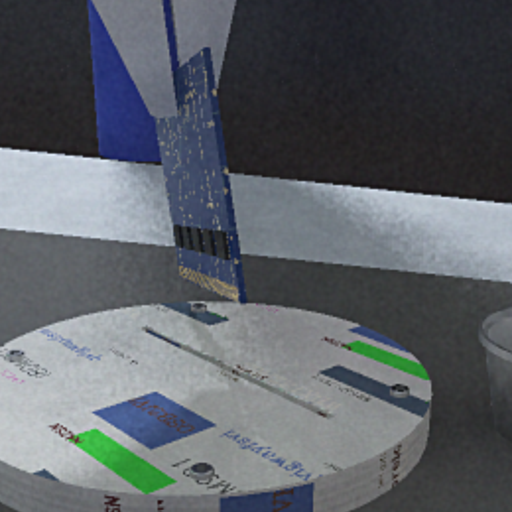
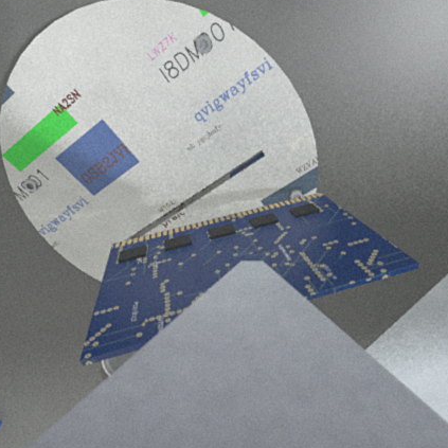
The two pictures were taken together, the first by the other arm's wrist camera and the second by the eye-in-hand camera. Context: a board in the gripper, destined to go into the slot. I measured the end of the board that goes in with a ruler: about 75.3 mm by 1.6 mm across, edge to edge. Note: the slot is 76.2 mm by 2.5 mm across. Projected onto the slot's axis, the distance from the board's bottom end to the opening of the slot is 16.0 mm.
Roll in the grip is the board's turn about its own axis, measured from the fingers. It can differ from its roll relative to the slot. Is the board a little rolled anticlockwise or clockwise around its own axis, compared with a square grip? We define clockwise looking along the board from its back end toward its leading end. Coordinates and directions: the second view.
anticlockwise

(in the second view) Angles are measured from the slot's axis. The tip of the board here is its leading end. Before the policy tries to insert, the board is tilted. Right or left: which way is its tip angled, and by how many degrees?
Left, 9 degrees

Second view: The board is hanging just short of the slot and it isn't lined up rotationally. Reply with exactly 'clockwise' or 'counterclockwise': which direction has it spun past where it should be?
clockwise

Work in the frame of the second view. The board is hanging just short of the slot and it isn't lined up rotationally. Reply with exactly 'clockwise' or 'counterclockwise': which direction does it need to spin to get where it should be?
counterclockwise

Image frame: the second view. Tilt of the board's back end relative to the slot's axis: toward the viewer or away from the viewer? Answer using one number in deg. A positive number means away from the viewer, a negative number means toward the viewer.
-9

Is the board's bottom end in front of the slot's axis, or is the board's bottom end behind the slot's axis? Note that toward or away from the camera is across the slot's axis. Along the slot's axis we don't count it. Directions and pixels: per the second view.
in front

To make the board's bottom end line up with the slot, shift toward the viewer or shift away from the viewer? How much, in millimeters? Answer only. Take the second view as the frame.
away, 6.5 mm

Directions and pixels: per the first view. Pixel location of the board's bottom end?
(209, 288)

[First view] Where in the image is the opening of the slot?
(226, 367)

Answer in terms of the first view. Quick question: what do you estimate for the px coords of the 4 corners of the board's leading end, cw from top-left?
(181, 278), (186, 277), (245, 302), (239, 304)

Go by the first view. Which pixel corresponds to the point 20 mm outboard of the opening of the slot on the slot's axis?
(225, 292)

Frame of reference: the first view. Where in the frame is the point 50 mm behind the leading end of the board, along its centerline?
(178, 91)

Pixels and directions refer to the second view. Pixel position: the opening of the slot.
(181, 206)

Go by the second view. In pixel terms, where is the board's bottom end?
(220, 218)

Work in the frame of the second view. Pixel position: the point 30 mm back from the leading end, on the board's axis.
(238, 258)

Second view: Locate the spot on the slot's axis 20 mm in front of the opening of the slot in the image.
(174, 233)

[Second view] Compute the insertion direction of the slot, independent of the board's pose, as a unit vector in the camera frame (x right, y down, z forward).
[-0.05, -0.59, 0.80]

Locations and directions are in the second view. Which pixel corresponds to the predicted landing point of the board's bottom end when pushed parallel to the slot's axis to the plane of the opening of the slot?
(221, 199)

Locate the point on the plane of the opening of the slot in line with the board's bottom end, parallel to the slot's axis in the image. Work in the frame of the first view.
(210, 345)

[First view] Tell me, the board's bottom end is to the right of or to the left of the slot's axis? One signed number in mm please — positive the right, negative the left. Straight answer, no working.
-4.3

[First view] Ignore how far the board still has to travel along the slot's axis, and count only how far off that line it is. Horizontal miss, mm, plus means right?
-4.3 mm
